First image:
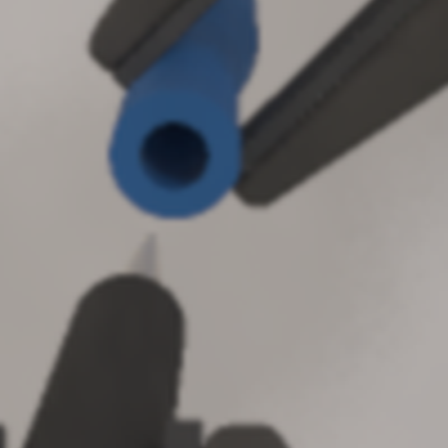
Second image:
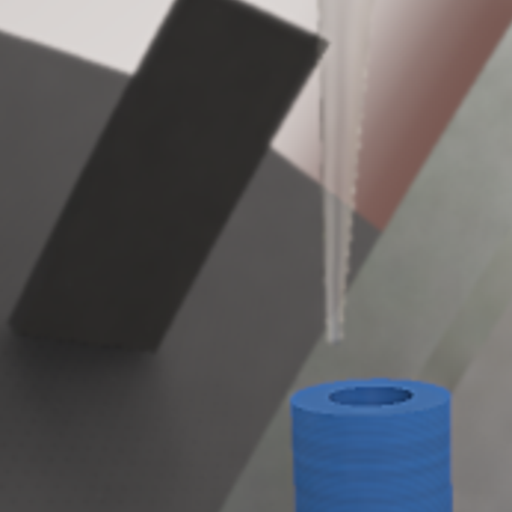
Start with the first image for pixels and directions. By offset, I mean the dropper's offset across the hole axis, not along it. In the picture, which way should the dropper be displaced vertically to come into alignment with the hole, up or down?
Up

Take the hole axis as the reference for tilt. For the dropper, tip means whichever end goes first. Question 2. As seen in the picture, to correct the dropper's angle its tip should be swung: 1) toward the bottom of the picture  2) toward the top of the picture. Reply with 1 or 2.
2

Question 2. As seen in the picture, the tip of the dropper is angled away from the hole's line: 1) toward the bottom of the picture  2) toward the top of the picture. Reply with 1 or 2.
1

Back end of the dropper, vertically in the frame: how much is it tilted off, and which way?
5°, up

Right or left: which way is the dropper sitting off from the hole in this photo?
left
